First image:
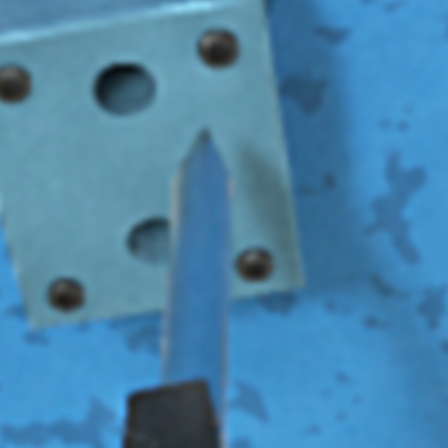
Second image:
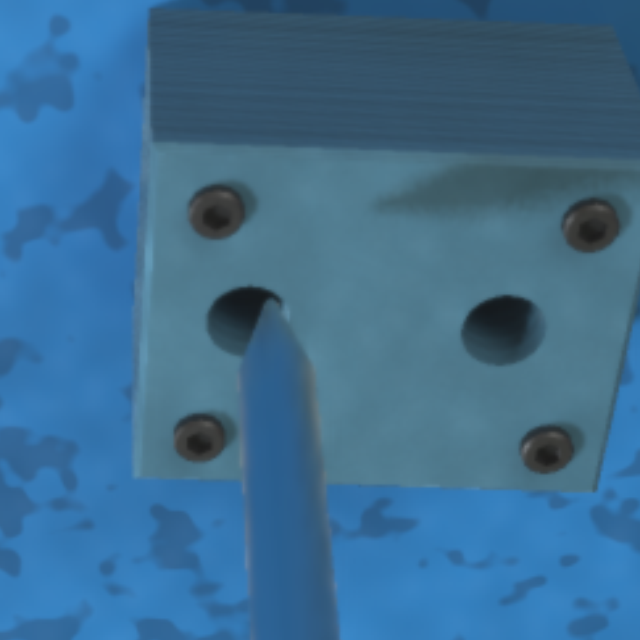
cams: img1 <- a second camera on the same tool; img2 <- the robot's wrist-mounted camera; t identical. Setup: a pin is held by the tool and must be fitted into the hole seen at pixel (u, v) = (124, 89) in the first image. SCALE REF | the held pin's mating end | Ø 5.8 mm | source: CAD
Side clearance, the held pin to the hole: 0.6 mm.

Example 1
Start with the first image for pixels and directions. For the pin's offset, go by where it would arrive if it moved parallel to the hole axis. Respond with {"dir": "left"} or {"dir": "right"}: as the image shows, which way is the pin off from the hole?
{"dir": "right"}

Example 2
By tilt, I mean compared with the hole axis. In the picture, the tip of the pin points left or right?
right
